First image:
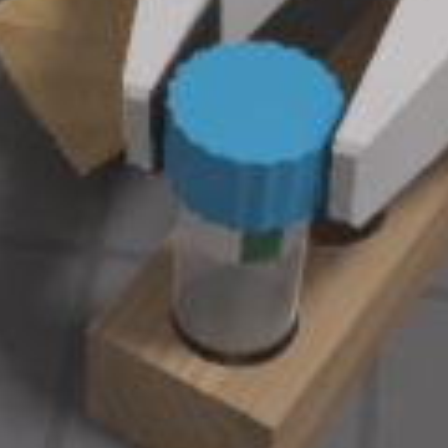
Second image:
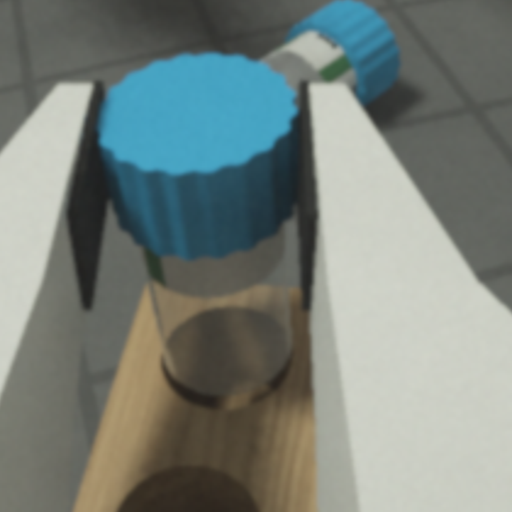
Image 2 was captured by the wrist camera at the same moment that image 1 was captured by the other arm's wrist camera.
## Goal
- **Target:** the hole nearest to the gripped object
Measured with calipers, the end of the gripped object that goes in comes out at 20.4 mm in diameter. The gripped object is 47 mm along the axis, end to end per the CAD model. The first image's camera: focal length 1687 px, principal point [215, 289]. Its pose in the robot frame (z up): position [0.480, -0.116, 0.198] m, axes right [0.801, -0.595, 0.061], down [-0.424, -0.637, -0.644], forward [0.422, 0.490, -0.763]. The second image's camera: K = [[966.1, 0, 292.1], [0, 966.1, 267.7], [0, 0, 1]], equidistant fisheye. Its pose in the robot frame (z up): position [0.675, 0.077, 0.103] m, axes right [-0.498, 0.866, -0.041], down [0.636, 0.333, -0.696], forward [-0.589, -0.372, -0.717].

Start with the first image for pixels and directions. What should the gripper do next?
It's lined up and straight, so guide it straight in.

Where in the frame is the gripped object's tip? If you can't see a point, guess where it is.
[234, 307]

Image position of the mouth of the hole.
[234, 316]

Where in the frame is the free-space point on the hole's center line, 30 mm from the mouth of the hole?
[248, 191]

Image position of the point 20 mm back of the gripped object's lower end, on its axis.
[242, 225]

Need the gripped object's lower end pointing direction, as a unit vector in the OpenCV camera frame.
[-0.06, 0.64, 0.76]

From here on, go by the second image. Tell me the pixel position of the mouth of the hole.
[226, 355]

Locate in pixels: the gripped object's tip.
[227, 347]

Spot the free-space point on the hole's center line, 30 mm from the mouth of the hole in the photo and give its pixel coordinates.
[207, 218]

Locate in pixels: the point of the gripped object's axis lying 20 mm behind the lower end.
[214, 258]

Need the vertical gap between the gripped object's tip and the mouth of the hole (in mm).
2.1

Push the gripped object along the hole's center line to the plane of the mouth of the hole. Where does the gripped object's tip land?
[228, 356]

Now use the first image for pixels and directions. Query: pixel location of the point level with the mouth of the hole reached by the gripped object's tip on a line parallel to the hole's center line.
[233, 315]

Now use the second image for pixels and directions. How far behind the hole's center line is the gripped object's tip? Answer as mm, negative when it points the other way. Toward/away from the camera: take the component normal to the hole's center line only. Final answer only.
-0.1
